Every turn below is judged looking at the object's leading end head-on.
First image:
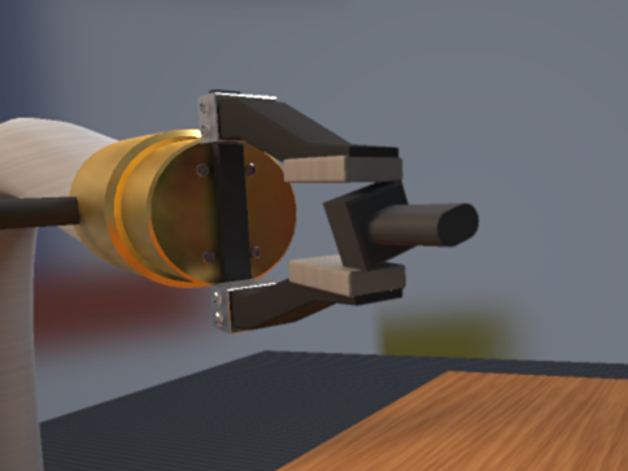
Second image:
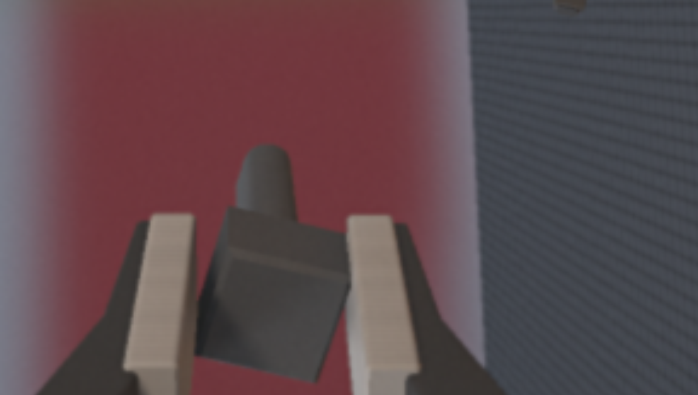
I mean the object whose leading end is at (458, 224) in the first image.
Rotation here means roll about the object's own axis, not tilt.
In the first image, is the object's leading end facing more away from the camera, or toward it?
Toward
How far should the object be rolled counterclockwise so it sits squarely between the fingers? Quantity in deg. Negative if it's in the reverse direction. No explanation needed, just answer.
-16
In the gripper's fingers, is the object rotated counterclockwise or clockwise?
Counterclockwise
